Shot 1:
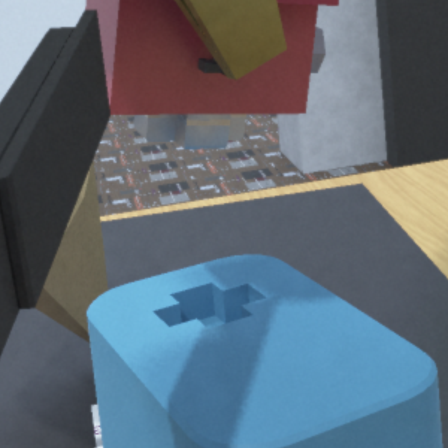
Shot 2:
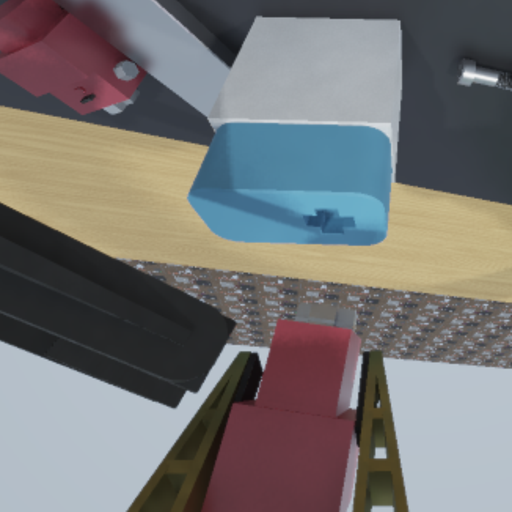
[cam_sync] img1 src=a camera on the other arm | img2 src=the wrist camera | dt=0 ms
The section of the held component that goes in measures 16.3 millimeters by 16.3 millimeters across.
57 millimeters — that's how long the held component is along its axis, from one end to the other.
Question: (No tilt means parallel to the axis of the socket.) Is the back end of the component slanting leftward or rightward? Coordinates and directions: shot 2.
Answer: It slants leftward.
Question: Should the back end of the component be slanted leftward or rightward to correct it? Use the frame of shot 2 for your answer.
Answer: It should be slanted rightward.
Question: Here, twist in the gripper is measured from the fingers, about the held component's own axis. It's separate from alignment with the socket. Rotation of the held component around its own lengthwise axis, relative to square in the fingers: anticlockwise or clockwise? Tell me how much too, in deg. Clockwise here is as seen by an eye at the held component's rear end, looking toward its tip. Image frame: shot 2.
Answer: 2° clockwise
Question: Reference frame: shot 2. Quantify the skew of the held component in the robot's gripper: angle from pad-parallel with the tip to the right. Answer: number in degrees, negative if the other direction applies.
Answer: +7
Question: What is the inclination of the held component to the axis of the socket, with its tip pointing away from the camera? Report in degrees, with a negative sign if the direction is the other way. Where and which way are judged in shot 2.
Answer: -11
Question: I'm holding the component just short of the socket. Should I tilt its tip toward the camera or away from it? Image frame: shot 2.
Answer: Away from the camera.
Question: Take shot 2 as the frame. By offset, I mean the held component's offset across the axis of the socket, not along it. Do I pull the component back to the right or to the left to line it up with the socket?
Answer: left
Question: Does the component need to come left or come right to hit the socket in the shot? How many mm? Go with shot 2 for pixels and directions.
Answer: Left, 4 mm
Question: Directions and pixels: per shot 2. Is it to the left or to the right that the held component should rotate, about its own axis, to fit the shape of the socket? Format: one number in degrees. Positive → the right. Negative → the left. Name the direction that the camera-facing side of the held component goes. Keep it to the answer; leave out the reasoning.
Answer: -2
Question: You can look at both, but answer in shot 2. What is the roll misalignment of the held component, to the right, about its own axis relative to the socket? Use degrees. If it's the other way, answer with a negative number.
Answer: +2
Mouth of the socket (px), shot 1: [210, 304]
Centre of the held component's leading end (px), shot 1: [188, 135]
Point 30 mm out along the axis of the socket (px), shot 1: [191, 124]
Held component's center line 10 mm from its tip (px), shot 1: [194, 75]
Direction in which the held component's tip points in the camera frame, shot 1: [-0.12, 0.98, 0.14]
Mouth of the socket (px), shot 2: [329, 221]
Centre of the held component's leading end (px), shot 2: [329, 307]
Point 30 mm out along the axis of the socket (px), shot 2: [312, 316]
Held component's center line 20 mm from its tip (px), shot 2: [312, 387]
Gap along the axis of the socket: 27 mm
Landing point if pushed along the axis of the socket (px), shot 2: [342, 223]
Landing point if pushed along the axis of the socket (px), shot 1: [204, 294]
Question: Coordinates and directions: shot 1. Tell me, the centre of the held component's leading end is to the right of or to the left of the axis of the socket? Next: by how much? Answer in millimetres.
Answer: 1 mm left
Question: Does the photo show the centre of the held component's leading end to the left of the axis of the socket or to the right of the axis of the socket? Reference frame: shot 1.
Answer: Left
